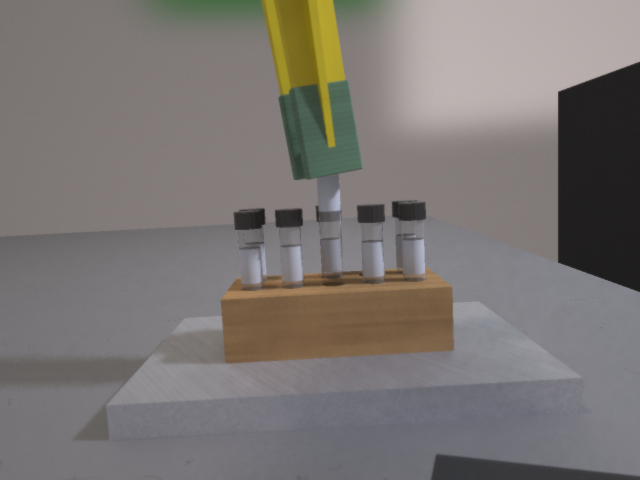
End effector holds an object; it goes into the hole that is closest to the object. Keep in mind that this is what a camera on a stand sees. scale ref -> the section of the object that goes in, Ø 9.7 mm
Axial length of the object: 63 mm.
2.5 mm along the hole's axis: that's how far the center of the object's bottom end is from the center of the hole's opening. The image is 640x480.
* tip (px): (333, 278)
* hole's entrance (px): (333, 284)
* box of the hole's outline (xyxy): [322, 281, 345, 286]
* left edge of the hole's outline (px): (321, 284)
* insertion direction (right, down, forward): [0.05, 0.99, 0.12]
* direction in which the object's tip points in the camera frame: [0.05, 0.99, 0.11]
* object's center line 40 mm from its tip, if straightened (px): (328, 189)
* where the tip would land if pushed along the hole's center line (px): (333, 284)
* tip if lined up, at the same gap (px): (333, 278)
